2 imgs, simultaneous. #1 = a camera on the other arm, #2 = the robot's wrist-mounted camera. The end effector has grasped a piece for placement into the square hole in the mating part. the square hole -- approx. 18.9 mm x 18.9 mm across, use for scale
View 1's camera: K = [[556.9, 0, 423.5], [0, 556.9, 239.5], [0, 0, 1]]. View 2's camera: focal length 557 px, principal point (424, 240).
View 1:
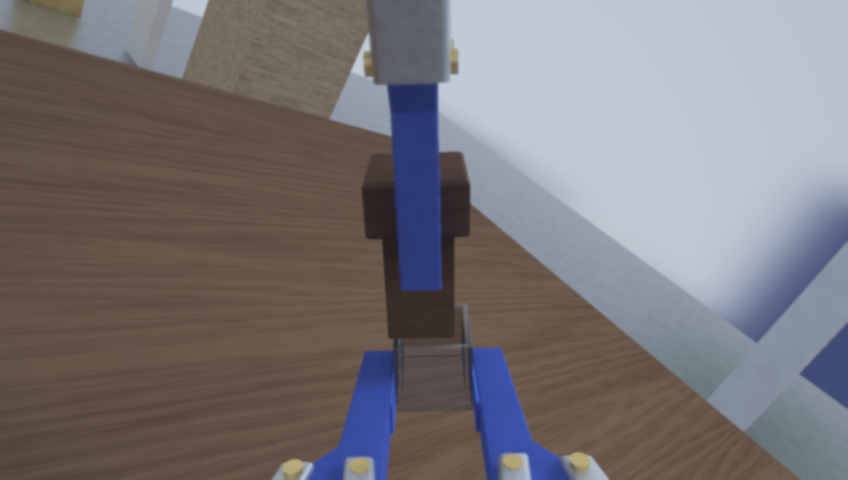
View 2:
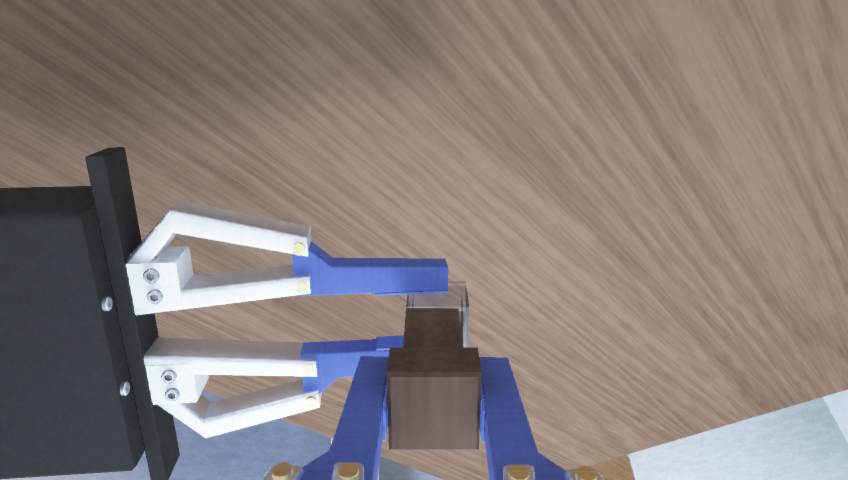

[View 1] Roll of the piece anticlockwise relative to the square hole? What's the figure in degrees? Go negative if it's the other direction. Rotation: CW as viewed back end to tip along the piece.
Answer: 0
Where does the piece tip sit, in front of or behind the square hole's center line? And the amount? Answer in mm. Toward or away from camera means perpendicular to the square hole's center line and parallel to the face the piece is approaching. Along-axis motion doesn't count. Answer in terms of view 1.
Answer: 1.9 mm in front
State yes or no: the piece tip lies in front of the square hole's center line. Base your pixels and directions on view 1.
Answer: Yes
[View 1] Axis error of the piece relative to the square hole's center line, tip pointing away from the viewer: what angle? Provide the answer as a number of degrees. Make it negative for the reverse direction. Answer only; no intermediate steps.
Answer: -1
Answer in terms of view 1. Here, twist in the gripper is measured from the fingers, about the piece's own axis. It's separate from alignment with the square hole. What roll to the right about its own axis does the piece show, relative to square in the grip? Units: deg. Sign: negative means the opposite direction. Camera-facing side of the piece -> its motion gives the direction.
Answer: 0
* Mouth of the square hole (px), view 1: (432, 324)
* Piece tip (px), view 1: (421, 321)
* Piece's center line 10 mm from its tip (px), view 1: (420, 292)
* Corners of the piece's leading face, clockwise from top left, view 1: (394, 307), (449, 305), (451, 337), (391, 339)
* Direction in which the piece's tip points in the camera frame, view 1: [0.03, 0.90, 0.43]
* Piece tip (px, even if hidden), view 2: (432, 330)
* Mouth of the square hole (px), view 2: (437, 335)
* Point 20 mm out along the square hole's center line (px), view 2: (437, 364)
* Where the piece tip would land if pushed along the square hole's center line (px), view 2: (432, 327)
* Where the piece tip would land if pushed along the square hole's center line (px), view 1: (421, 328)
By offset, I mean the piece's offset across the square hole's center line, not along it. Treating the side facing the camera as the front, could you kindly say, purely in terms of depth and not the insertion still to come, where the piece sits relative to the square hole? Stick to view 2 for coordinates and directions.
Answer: In front of it
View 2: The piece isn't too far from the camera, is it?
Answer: No, it isn't.
